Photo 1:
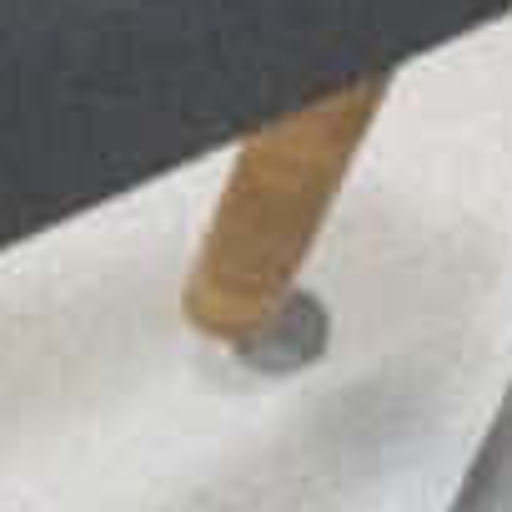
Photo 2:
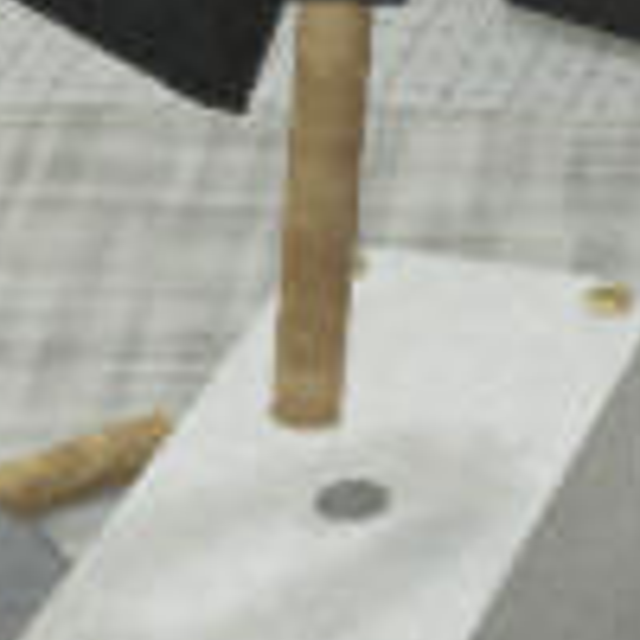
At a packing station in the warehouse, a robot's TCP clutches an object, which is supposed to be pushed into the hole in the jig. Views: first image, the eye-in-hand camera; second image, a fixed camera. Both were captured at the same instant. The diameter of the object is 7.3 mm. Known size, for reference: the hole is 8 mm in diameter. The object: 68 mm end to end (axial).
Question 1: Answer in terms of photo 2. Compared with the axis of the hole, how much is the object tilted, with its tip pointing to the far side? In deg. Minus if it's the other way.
-7

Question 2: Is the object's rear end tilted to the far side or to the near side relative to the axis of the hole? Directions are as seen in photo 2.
Far side

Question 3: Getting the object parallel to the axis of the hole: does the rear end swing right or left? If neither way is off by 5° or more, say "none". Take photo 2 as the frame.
Left

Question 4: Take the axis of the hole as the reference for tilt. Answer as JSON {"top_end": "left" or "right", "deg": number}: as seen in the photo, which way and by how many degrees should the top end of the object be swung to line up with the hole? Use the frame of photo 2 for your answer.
{"top_end": "left", "deg": 8}

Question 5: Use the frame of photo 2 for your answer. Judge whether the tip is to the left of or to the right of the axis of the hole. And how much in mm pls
4.0 mm left

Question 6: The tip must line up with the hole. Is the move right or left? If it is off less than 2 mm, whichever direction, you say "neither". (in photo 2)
Right

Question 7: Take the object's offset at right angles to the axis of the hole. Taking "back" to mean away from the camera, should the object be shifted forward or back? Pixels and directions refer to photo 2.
back

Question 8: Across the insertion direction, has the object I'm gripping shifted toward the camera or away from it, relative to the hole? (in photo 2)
It has shifted toward the camera.
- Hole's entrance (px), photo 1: (281, 329)
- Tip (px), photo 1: (232, 298)
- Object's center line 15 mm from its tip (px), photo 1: (277, 196)
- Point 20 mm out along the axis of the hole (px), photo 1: (298, 232)
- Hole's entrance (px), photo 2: (353, 500)
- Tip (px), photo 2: (306, 416)
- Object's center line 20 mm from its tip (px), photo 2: (319, 234)
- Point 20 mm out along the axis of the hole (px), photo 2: (338, 335)
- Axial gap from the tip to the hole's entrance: 12.0 mm
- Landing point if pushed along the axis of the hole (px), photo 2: (315, 515)
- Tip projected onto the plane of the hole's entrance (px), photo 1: (227, 352)

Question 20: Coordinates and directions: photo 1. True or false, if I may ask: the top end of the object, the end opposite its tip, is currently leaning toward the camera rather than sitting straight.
False

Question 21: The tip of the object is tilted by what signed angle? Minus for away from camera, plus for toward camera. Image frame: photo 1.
+7°
